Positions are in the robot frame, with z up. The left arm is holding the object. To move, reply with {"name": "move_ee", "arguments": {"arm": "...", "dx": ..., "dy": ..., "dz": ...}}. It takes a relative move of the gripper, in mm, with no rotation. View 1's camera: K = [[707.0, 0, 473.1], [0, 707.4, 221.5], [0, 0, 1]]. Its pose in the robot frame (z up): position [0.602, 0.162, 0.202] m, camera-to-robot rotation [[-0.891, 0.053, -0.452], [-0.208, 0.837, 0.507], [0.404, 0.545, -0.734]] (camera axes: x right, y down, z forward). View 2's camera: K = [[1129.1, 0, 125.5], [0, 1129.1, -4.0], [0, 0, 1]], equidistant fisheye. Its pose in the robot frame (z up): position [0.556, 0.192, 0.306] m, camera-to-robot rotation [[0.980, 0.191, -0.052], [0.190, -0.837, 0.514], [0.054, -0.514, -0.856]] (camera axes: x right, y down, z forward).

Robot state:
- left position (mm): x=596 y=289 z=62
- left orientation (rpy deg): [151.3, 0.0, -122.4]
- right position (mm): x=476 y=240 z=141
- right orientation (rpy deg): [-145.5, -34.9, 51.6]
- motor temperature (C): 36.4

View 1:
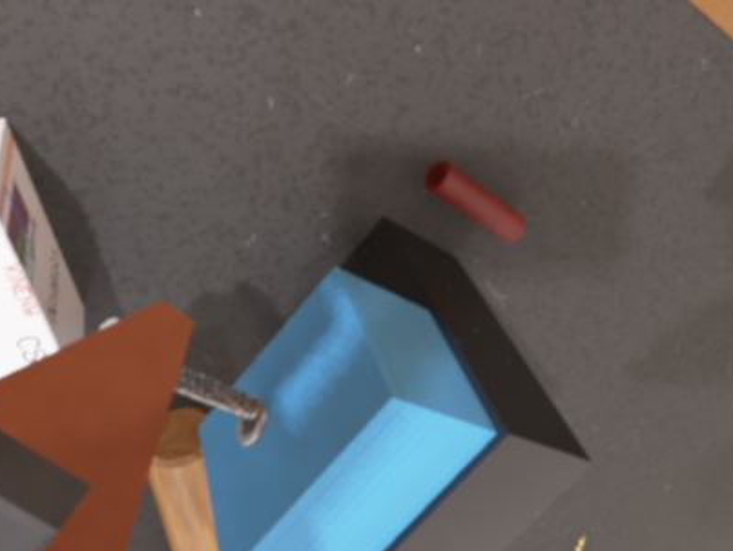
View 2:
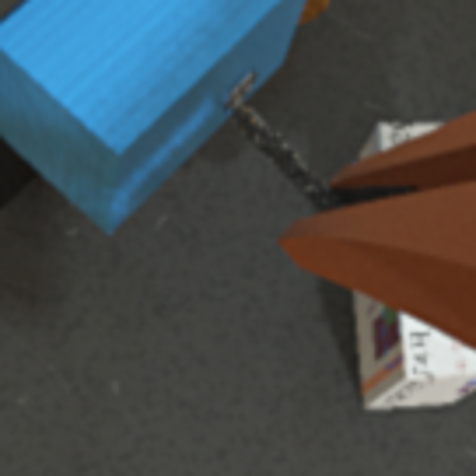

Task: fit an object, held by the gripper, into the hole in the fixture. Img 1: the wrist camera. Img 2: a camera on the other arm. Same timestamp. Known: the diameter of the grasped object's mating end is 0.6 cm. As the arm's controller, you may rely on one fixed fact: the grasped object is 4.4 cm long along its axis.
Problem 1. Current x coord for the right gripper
476

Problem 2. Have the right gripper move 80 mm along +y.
{"name": "move_ee", "arguments": {"arm": "right", "dx": 0, "dy": 80, "dz": 0}}
